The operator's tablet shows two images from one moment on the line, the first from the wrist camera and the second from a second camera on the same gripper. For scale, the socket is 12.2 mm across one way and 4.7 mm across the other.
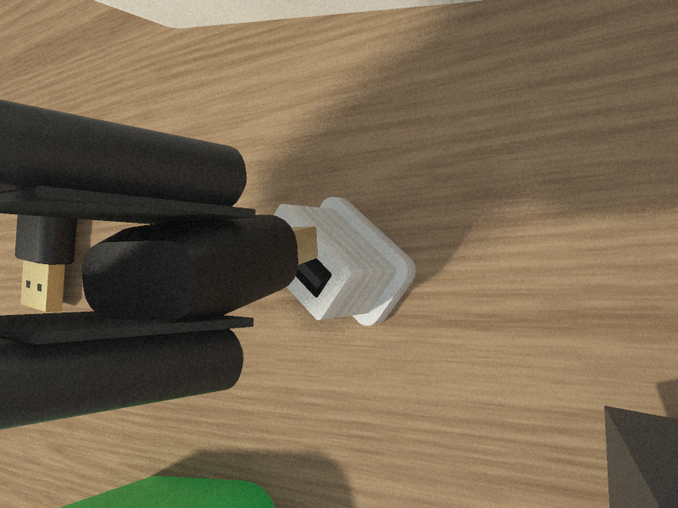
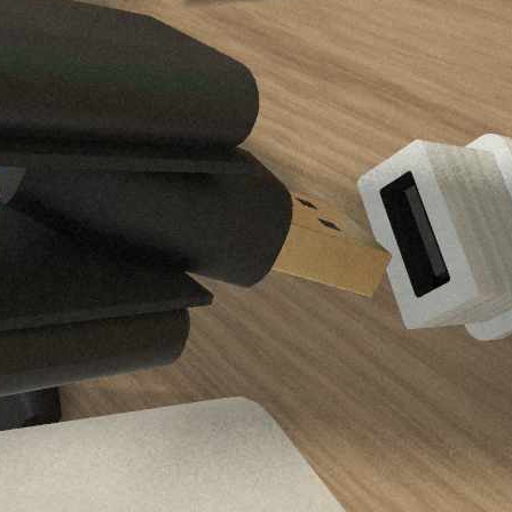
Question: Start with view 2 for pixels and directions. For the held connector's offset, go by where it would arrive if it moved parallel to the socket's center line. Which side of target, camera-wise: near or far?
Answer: Far.

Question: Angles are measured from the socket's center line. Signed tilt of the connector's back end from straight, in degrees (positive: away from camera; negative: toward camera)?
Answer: +12.7°

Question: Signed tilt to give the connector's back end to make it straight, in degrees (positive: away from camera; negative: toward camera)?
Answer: -12.7°

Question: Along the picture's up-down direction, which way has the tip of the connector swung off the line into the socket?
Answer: Downward

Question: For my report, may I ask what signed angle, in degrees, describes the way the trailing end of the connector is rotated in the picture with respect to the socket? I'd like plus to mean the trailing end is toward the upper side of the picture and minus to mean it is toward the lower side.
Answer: +13.7°

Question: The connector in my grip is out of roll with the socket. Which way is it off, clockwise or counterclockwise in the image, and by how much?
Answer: Counterclockwise, by 38.9°.

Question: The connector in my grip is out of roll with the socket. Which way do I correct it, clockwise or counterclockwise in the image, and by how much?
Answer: Clockwise, by 38.9°.

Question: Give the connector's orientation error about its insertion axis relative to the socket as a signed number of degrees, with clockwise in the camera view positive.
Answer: -38.9°

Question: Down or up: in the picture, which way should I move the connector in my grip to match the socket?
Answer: up
